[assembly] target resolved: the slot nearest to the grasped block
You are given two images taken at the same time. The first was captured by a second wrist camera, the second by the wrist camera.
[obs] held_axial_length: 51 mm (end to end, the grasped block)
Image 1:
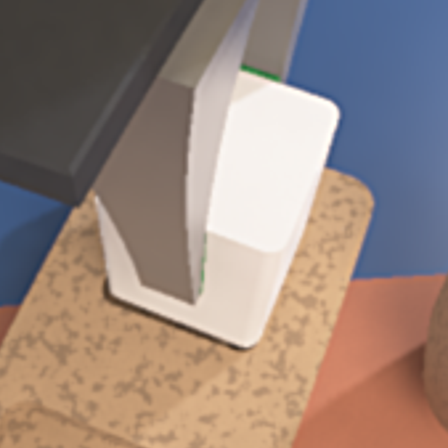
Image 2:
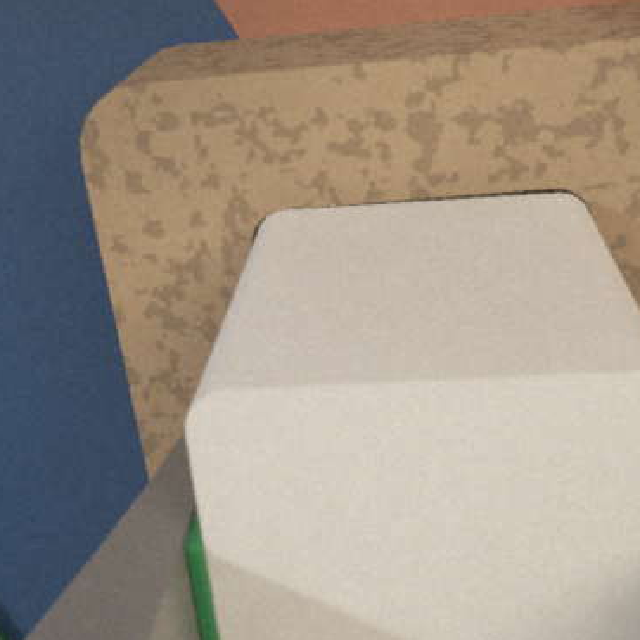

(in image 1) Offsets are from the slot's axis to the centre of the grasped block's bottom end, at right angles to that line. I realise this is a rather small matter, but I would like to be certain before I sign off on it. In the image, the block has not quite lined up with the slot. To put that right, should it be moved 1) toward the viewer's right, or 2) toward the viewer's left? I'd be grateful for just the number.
2
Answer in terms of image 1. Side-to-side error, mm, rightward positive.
1.5 mm
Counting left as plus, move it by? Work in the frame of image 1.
1.5 mm
